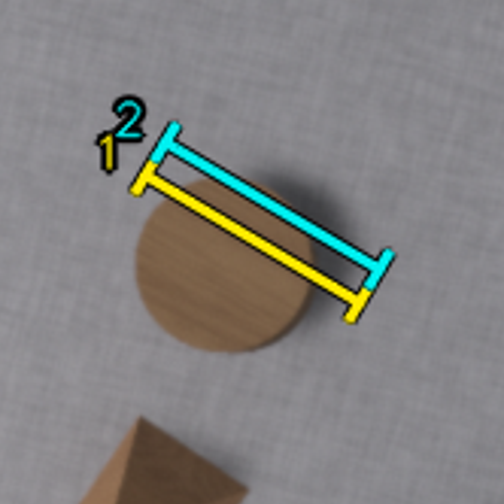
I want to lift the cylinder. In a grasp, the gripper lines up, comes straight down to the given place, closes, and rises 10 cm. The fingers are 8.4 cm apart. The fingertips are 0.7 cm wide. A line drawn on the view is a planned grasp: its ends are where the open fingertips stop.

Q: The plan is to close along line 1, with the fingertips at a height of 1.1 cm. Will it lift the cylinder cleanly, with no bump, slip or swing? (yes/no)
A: yes
